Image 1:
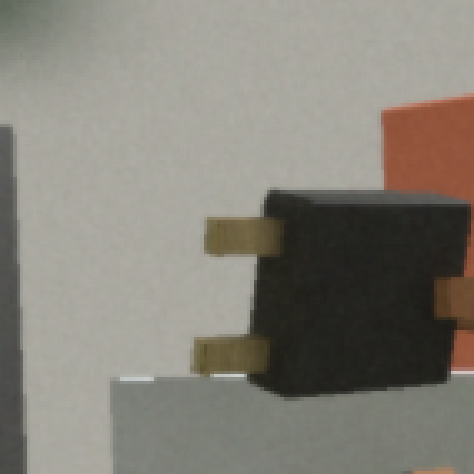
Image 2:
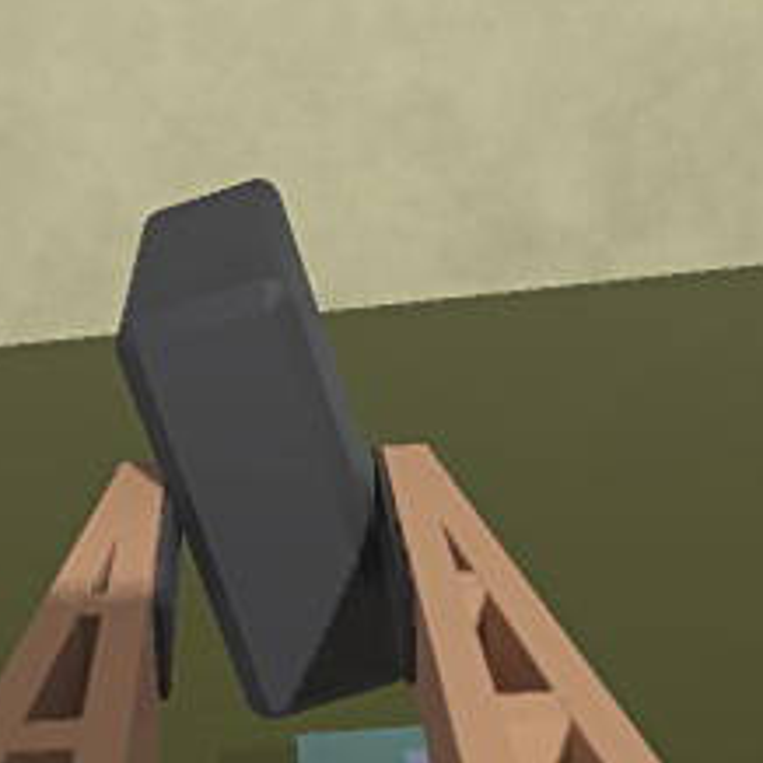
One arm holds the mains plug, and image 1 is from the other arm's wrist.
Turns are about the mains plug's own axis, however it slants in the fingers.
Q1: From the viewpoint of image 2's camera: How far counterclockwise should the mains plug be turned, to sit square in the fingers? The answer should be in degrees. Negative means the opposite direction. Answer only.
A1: -15
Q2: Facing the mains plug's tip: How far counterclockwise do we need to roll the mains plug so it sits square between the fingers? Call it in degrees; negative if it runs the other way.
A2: +15
